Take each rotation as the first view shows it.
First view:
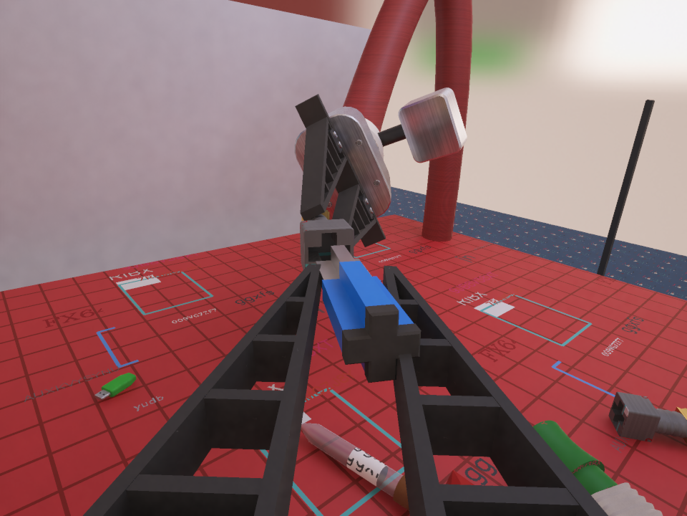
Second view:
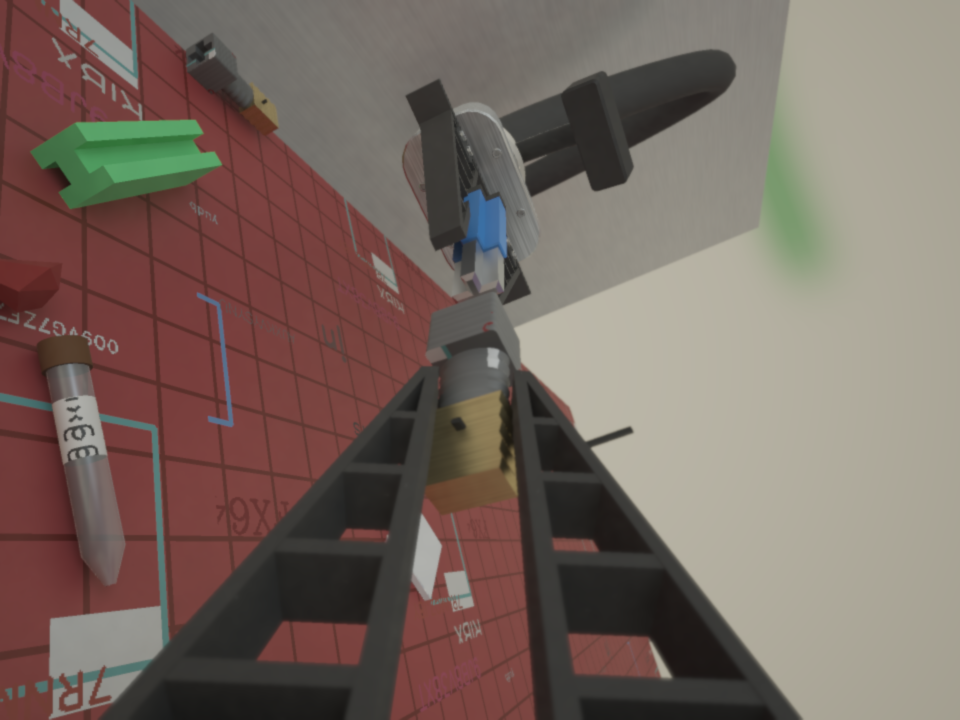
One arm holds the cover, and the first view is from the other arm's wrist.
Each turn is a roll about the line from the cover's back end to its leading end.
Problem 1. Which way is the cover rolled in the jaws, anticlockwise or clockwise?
clockwise
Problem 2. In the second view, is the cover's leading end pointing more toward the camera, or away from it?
away
